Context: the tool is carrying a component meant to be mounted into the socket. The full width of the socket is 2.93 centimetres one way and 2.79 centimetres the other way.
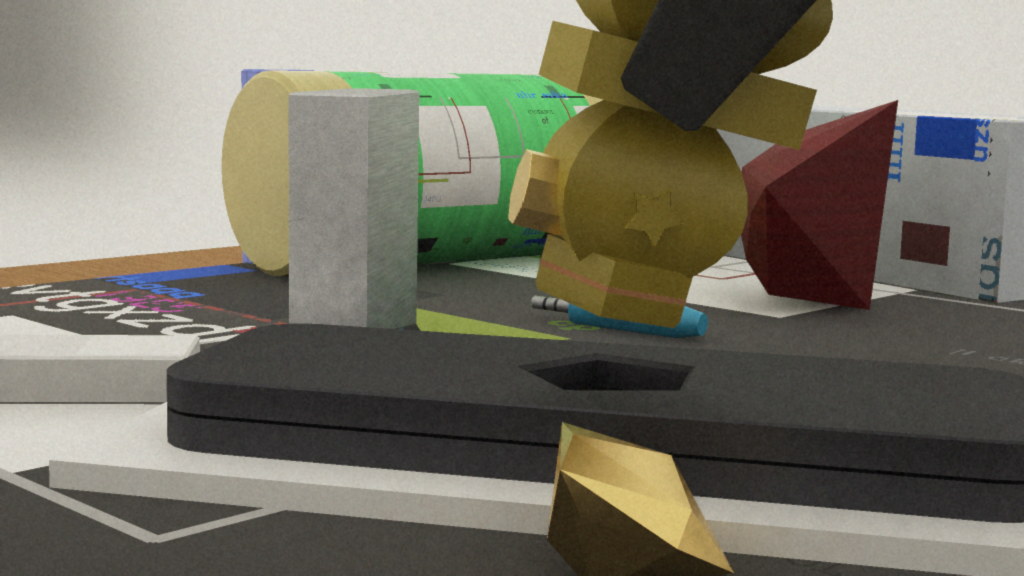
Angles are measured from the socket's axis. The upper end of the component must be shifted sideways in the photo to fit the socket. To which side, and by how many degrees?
Left, 13°

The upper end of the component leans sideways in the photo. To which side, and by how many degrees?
Right, 13°

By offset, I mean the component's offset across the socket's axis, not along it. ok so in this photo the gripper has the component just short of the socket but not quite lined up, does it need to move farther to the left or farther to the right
farther to the right

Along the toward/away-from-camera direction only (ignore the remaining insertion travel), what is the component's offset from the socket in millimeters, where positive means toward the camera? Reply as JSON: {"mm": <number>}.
{"mm": 2.2}
